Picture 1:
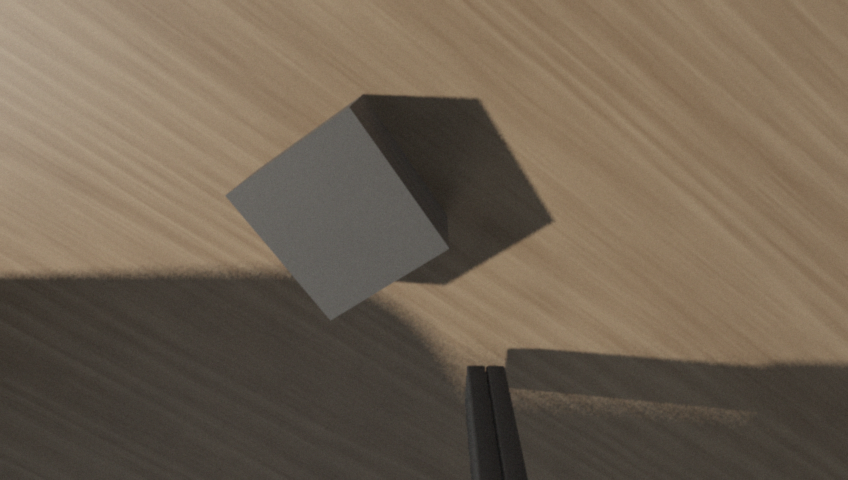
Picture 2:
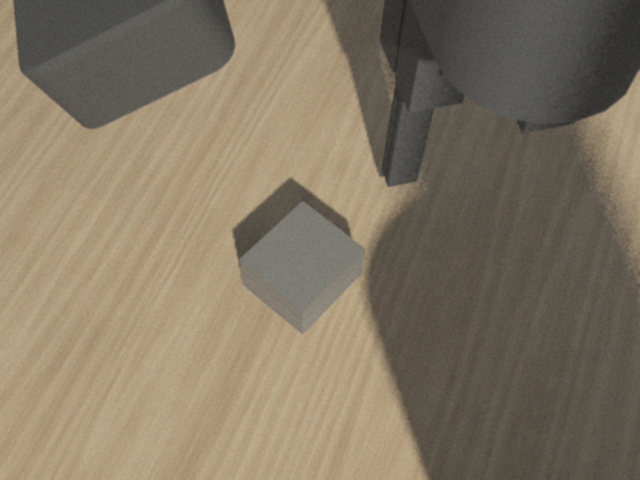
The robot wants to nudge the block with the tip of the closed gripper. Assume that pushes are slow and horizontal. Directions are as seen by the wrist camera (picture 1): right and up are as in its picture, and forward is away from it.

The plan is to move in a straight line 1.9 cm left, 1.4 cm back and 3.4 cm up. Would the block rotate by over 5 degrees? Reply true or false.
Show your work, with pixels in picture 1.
The push goes from (484, 383) to (399, 238).
In picture 1, it goes mostly up.
The center of mass is at (346, 206).
The push's line passes right of the center of mass.
Pushing up, right of the center of mass, turns it counterclockwise.
Answer: true
